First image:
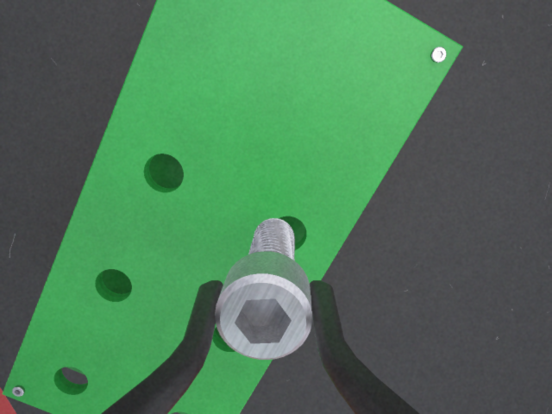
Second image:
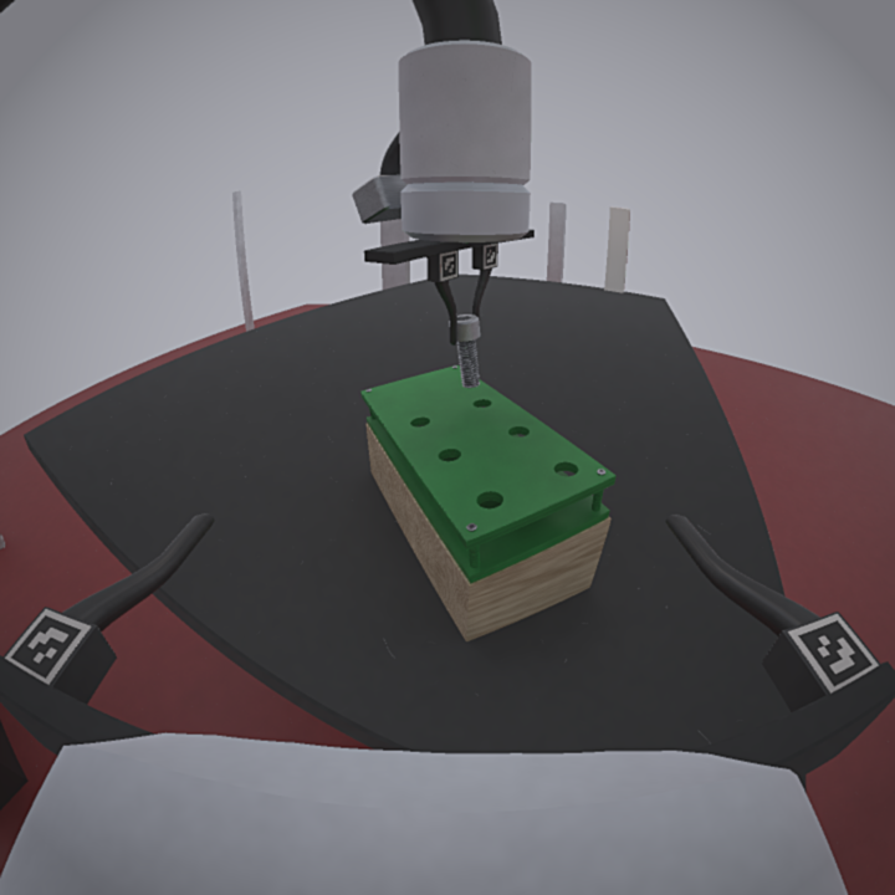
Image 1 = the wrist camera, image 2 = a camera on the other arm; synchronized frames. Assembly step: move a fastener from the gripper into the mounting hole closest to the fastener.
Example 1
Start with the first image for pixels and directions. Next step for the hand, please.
Swing the fastener's rear end 2 deg right, pivoting on its leading end. Move the fastener 4 mm right and 5 mm to the far side. Then push it straight in.

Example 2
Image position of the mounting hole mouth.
(287,234)

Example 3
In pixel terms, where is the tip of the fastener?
(274,236)

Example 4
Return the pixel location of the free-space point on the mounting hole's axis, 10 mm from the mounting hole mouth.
(288,245)

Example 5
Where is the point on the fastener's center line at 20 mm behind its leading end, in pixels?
(270,264)

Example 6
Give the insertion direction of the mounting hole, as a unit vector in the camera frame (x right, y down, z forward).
[0.00, -0.29, 0.96]

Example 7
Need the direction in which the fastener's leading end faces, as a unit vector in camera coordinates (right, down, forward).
[0.04, -0.28, 0.96]

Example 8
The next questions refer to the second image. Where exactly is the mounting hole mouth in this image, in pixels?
(482,403)

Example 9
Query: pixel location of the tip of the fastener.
(471,384)

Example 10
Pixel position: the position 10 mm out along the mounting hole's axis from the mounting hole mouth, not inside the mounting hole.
(481,389)

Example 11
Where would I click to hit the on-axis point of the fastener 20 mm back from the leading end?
(467,356)

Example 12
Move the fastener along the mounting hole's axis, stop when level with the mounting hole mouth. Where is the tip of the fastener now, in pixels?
(472,404)

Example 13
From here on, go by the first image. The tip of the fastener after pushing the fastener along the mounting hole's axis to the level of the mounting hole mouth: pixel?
(274,220)
